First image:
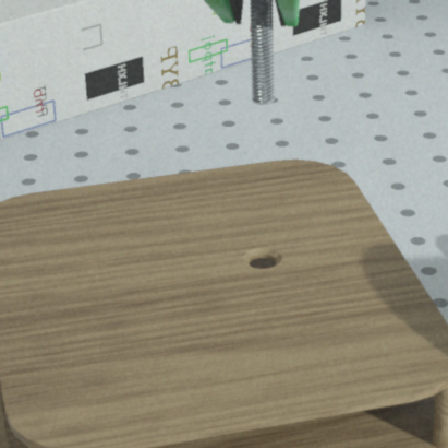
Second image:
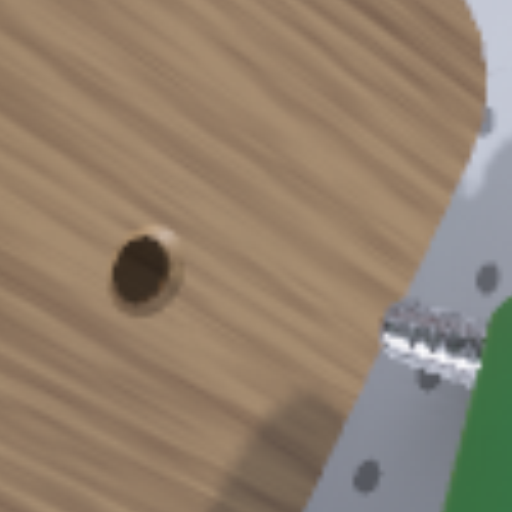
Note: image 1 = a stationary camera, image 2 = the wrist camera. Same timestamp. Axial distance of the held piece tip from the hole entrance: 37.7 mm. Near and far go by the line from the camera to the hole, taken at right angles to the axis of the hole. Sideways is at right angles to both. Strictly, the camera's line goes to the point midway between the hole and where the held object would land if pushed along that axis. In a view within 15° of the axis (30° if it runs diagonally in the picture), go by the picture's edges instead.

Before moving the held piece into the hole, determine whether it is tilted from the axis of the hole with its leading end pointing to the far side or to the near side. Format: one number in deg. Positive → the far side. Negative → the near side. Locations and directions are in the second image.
0

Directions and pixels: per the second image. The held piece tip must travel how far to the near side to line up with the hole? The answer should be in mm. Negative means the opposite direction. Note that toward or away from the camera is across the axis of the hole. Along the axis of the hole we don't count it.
1.8
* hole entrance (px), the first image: (262, 258)
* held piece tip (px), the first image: (262, 100)
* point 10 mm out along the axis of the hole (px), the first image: (262, 219)
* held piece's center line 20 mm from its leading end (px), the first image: (261, 12)
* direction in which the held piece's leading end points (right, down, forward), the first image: [0.01, 0.85, 0.53]
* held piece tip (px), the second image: (401, 328)
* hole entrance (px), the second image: (146, 271)
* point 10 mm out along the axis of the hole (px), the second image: (199, 290)
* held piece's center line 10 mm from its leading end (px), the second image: (478, 354)
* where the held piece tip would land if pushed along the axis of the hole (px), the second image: (170, 249)
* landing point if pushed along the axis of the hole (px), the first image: (264, 250)
